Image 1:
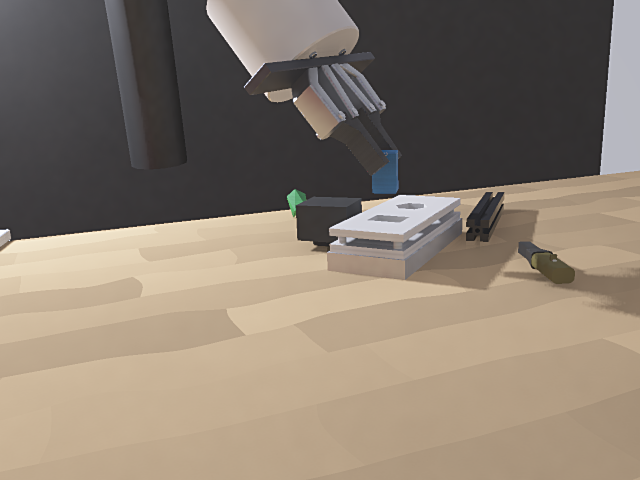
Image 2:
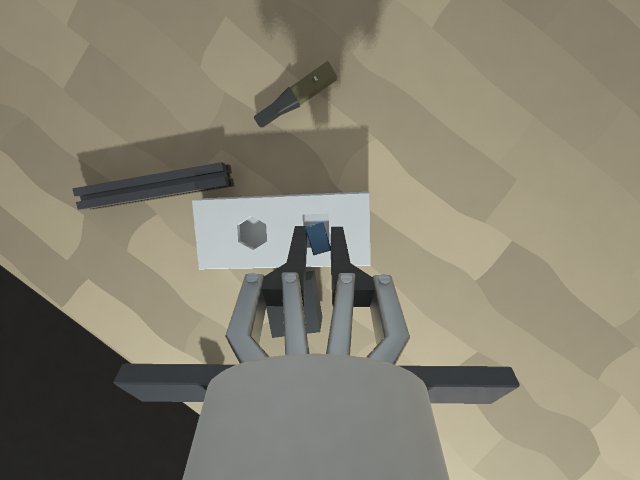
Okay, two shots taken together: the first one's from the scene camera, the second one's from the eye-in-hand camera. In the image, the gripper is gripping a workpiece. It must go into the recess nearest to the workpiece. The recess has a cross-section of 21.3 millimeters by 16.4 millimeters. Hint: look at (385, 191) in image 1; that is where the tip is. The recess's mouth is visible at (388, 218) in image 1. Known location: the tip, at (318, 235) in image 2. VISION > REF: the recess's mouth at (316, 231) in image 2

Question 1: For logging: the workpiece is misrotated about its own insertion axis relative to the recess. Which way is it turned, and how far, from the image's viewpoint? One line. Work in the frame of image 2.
counterclockwise 14 degrees

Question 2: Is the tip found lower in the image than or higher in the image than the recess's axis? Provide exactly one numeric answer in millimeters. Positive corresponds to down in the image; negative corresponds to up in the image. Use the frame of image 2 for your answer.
0.4

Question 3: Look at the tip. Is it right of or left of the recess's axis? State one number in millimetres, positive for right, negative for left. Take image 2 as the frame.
2.8

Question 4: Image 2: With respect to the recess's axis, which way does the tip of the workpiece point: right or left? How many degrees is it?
left, 4°

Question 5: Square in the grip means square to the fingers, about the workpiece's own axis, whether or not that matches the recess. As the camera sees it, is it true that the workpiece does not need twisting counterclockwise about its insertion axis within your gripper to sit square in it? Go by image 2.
Yes

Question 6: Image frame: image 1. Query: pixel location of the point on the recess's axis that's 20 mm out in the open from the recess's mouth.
(387, 185)

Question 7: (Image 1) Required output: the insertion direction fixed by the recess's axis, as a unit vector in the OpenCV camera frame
[0.04, 0.97, 0.25]

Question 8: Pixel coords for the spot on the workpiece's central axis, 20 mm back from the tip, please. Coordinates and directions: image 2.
(318, 238)

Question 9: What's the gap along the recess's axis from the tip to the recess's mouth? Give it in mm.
16.9 mm

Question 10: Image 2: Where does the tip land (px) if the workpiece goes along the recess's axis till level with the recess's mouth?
(320, 231)

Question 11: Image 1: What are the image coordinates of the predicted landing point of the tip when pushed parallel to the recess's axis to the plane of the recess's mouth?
(385, 219)

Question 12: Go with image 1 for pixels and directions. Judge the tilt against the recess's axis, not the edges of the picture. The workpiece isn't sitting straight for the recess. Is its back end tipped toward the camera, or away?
Toward

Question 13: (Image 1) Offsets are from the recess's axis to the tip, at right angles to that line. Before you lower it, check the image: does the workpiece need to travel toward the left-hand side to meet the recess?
No

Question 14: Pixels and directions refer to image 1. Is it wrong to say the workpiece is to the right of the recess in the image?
Yes
